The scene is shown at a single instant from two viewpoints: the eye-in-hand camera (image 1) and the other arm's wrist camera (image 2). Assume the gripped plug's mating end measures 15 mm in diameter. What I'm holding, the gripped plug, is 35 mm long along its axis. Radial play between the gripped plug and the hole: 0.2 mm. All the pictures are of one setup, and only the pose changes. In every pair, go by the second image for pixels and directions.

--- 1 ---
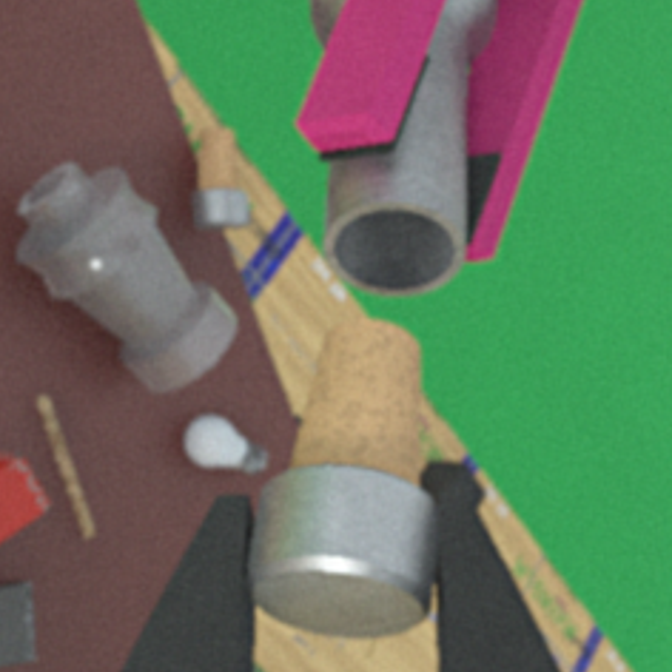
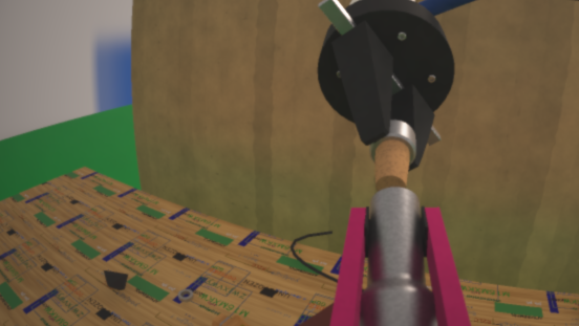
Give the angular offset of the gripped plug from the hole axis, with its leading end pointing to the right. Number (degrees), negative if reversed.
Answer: -2.6

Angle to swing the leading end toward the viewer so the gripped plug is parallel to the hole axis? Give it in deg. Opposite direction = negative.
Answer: -3.0

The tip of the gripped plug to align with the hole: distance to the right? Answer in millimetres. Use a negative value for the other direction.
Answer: 1
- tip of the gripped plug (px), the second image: [390, 187]
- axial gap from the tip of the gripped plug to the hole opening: 13 mm

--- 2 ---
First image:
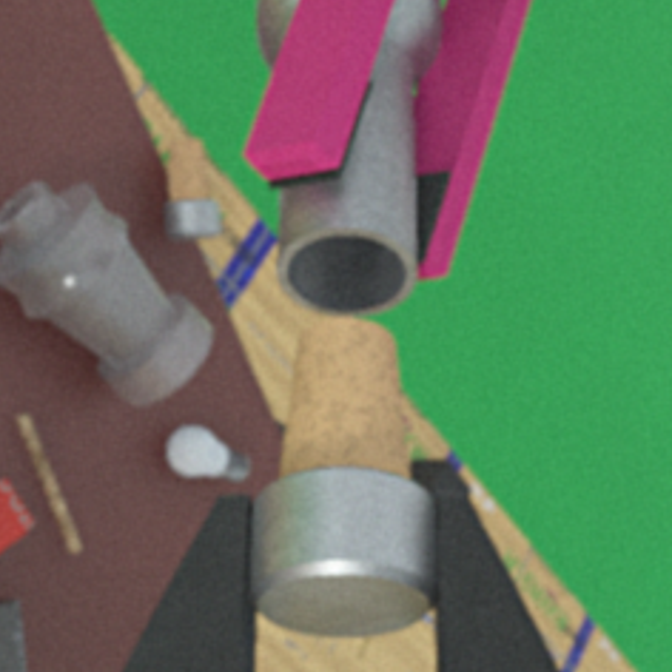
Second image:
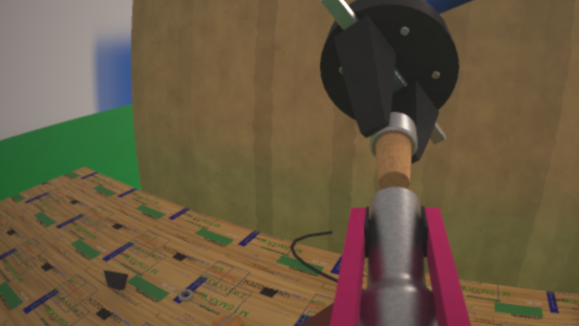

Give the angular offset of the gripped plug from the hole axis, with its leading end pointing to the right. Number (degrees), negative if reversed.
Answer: 0.0

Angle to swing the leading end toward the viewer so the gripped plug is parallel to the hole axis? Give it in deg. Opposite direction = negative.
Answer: 0.0

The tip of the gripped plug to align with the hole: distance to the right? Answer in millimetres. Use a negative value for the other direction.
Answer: 0
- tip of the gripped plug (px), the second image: [394, 182]
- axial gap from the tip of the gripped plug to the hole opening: 11 mm

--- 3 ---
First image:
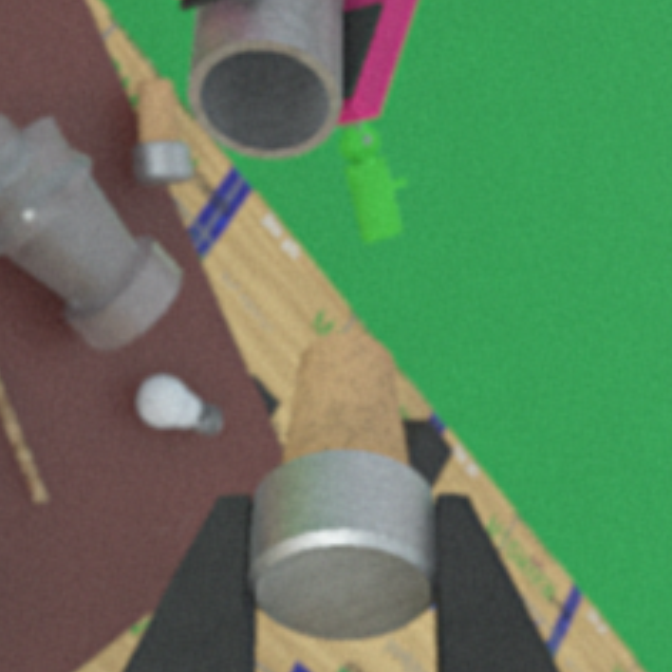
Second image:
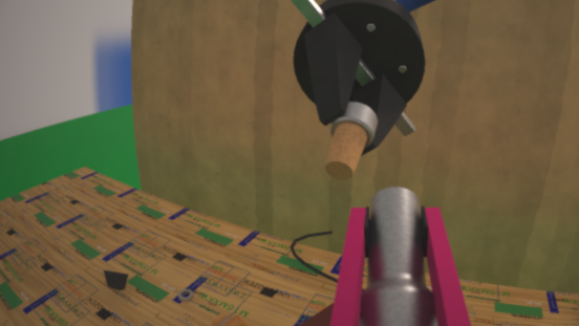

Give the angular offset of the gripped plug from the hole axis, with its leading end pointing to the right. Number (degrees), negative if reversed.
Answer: -8.5

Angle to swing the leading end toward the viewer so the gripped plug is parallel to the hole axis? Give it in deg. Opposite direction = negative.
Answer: 7.4

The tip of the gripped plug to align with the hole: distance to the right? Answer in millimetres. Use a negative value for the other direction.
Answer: 23
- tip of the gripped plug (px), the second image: [339, 170]
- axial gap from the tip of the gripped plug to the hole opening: 23 mm

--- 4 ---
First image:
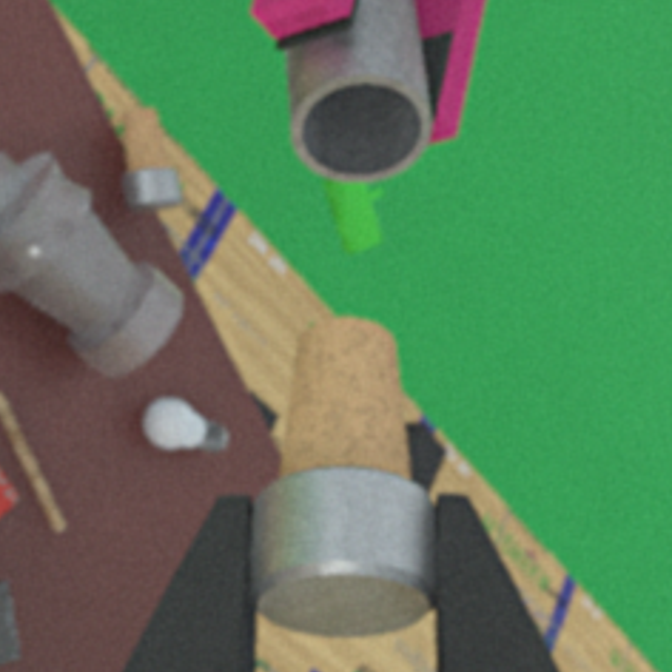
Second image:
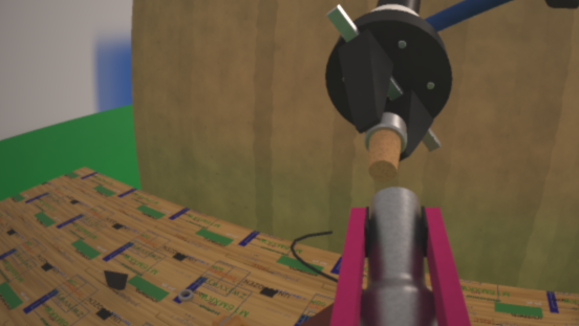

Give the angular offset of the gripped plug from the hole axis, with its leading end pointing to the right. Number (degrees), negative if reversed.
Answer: -2.4

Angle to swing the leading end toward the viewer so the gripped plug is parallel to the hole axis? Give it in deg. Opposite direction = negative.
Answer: -4.2

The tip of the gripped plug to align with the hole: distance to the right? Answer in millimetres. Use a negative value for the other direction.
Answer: 5
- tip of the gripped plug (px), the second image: [382, 171]
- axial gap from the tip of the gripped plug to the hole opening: 27 mm

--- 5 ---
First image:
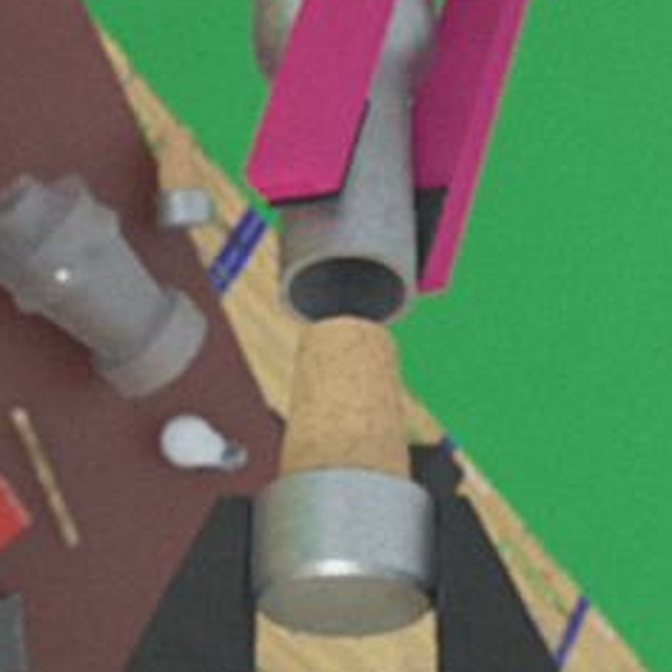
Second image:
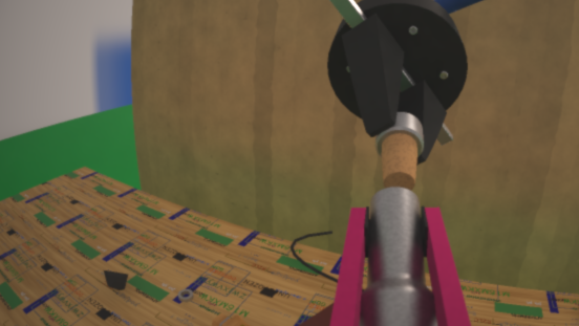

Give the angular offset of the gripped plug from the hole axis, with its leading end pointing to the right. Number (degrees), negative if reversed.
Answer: -1.7

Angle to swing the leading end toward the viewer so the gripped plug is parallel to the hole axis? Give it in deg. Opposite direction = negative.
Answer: 0.0

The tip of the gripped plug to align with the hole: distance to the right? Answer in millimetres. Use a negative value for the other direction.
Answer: -2
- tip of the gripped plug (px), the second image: [399, 183]
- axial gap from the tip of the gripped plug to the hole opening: 10 mm
